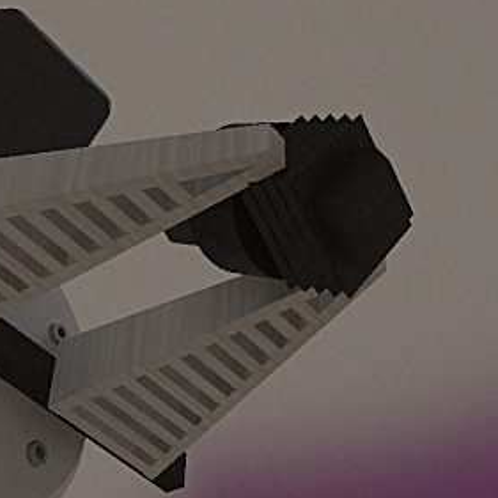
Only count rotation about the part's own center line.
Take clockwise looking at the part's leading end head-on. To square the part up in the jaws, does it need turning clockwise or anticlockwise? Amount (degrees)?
Anticlockwise, 19 deg

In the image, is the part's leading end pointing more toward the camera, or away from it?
Toward

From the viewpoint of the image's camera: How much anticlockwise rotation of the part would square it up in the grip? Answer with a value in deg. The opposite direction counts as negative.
19

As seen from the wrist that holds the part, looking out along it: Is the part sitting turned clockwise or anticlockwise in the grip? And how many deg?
Anticlockwise, 19 deg
